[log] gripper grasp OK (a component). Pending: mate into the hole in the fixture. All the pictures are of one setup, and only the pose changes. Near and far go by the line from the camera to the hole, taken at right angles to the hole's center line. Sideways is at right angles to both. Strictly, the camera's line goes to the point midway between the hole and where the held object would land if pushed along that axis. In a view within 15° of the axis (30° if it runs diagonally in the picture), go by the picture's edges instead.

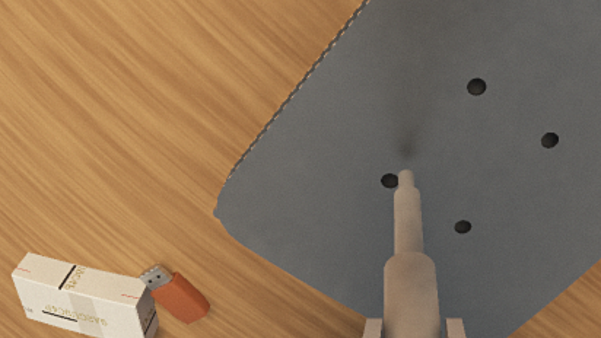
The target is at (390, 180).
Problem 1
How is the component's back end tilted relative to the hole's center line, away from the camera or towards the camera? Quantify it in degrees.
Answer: away, 1.6°

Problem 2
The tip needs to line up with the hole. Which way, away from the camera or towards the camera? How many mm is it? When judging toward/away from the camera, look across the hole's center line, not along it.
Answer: away, 7.3 mm

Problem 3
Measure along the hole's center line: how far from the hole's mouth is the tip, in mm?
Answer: 7.8 mm

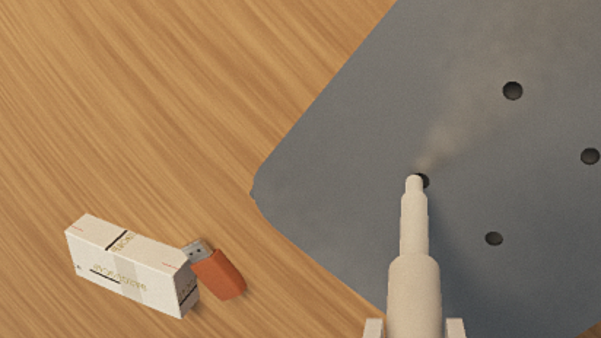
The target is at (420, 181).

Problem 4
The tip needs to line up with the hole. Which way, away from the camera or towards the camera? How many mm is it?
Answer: away, 0.3 mm

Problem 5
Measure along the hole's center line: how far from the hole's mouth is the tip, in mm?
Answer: 2.2 mm

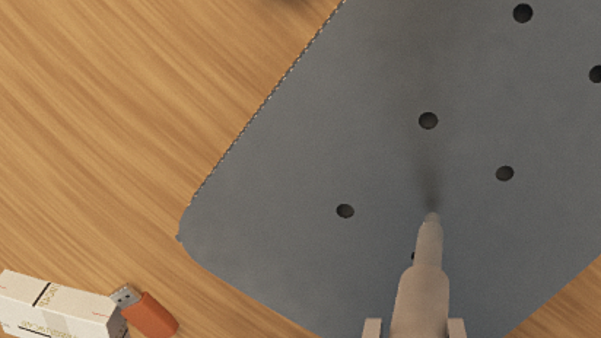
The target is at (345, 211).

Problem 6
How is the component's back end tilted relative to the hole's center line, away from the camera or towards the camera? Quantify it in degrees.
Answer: towards, 11.8°

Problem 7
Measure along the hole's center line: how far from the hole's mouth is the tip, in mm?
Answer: 4.3 mm

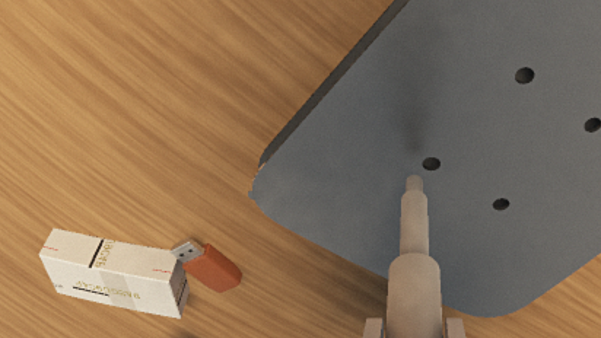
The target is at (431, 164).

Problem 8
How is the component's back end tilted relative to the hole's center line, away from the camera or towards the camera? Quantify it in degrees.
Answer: towards, 9.8°

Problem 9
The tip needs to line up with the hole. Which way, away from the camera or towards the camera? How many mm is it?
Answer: towards, 0.1 mm

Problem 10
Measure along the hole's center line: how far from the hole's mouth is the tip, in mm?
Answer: 8.6 mm

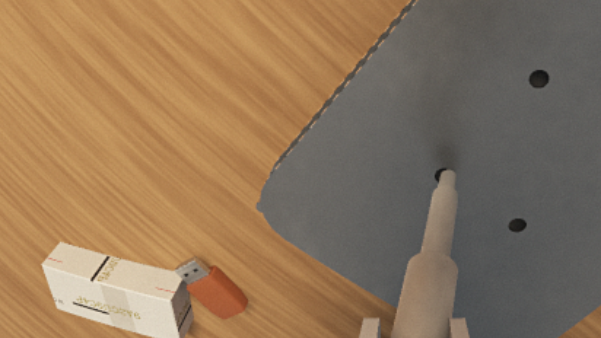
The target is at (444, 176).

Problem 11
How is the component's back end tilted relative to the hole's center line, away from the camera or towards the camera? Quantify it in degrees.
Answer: away, 1.2°

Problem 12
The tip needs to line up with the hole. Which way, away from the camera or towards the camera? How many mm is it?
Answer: away, 0.6 mm

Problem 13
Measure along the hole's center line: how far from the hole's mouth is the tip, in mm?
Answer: 0.9 mm

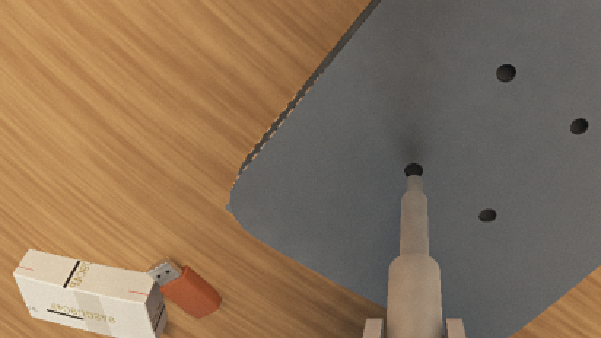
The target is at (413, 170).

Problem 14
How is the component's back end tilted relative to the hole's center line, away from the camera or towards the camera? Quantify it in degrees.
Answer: towards, 3.5°

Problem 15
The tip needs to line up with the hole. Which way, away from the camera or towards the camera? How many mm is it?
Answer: towards, 3.1 mm

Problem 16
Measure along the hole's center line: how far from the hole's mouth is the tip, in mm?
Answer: 1.9 mm

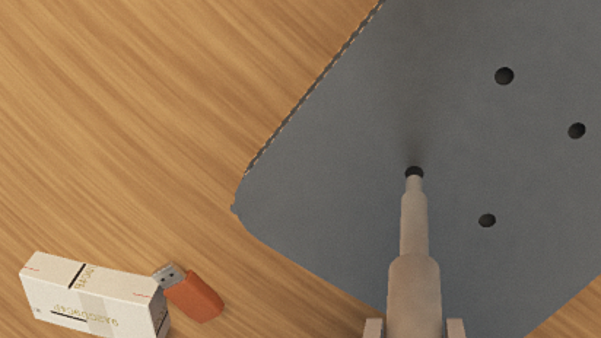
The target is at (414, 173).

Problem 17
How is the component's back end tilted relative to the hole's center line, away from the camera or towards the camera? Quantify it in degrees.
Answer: 0.0°

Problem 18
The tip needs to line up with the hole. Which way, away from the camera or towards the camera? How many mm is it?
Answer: 0.0 mm

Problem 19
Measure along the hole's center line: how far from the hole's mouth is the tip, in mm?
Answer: 4.9 mm

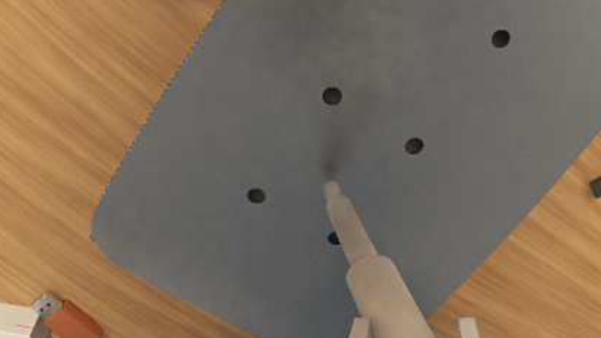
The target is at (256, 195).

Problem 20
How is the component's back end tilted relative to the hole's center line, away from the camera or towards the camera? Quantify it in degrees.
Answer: towards, 1.4°

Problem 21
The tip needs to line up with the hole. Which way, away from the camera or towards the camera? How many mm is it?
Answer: away, 8.5 mm

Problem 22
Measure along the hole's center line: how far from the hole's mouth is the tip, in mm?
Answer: 5.8 mm
